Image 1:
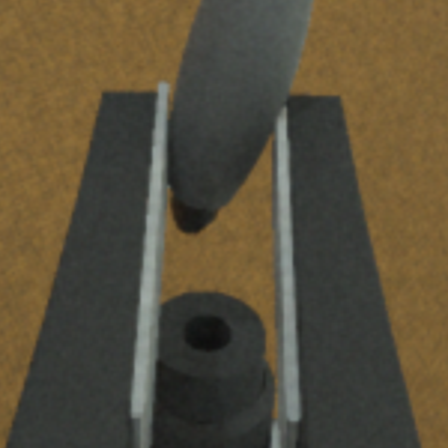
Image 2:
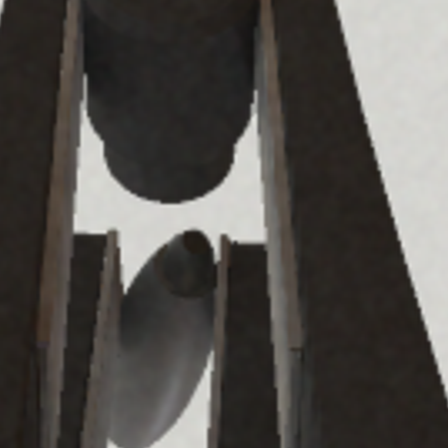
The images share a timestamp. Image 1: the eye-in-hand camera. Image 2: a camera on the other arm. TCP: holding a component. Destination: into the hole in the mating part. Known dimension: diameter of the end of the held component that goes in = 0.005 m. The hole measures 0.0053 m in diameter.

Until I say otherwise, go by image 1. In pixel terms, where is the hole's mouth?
x=206, y=332
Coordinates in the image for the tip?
x=188, y=225
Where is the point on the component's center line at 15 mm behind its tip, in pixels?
x=226, y=102
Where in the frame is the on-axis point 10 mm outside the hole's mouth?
x=212, y=256
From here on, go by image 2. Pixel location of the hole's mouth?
x=169, y=148
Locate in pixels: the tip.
x=195, y=241
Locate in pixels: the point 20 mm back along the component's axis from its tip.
x=157, y=349
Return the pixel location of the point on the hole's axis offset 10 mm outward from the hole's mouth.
x=169, y=215
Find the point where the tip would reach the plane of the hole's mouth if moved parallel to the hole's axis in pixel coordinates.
x=197, y=150
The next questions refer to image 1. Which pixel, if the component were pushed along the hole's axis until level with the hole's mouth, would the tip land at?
x=181, y=331
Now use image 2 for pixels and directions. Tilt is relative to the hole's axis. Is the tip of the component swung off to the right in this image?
Yes.
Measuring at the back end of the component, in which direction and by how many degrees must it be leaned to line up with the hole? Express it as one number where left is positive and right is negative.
-11°
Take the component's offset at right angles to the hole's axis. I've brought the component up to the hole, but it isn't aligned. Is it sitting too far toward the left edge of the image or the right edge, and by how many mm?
The right edge, 3 mm
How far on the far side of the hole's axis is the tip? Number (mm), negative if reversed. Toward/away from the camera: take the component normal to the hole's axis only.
0
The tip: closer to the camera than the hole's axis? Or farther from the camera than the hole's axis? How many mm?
0 mm
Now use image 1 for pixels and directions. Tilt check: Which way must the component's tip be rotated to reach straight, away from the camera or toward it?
The tip must be rotated 2° away from the camera.
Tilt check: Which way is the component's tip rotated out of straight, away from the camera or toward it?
The tip is rotated 2° toward the camera.
